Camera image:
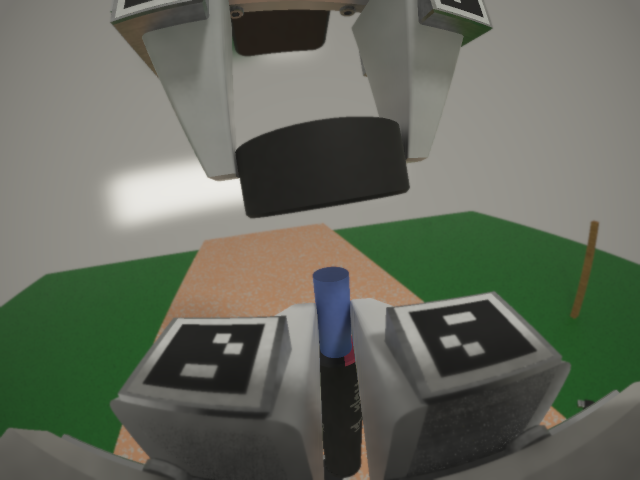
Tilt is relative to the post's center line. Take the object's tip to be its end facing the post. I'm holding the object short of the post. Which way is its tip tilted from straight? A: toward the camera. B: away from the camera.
A
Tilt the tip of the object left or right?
Left
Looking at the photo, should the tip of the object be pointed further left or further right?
It should be pointed further left.
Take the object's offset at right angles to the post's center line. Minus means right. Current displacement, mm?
-0.6 mm
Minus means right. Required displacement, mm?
0.6 mm
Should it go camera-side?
No.
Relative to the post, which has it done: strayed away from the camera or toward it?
toward
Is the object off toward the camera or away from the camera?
toward the camera
